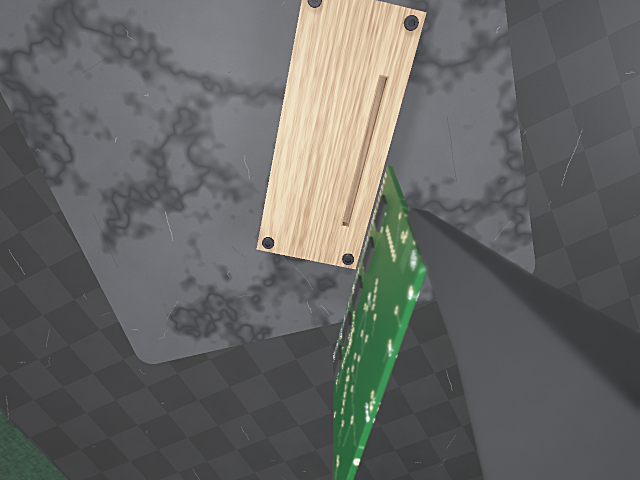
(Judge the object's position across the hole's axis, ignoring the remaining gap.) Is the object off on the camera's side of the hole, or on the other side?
the other side
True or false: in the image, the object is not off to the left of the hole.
False
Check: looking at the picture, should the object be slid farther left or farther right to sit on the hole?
Farther right
